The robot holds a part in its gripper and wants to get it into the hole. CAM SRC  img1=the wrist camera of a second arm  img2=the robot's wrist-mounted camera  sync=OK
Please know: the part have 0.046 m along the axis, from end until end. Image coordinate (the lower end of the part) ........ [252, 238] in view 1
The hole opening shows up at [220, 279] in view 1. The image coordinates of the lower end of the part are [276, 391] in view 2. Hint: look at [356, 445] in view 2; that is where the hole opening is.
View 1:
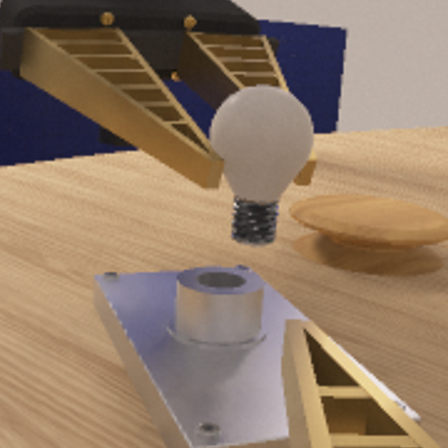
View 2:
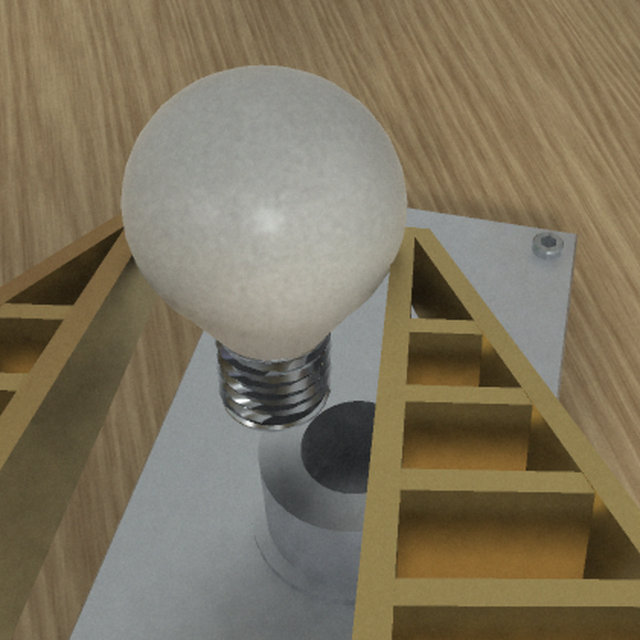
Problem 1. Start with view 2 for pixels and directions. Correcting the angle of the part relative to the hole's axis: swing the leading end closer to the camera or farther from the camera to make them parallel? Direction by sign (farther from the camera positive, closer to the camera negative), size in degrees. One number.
3.3
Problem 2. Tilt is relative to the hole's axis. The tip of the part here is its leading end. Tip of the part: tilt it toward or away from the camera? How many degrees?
Away, 3.3°
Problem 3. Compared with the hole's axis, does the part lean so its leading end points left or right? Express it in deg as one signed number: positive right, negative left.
-2.3
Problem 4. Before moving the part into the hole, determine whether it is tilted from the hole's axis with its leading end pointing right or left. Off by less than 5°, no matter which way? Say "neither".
neither
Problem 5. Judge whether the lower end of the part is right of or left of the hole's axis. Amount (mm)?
left, 10.0 mm
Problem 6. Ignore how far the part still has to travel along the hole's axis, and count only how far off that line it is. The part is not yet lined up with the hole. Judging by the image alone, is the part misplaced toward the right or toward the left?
Toward the left
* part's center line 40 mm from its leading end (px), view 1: [264, 108]
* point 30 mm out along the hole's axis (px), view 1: [227, 182]
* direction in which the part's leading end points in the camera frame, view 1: [-0.10, 0.90, 0.43]
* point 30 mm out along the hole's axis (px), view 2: [354, 302]
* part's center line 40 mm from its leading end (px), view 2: [266, 141]
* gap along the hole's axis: 12.1 mm
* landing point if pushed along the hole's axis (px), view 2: [281, 444]
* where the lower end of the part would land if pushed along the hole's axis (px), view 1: [249, 276]
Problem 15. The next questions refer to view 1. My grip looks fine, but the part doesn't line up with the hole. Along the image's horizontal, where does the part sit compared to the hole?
To the right of it.
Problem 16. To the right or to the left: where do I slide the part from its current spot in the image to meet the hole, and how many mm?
To the left, 8.7 mm
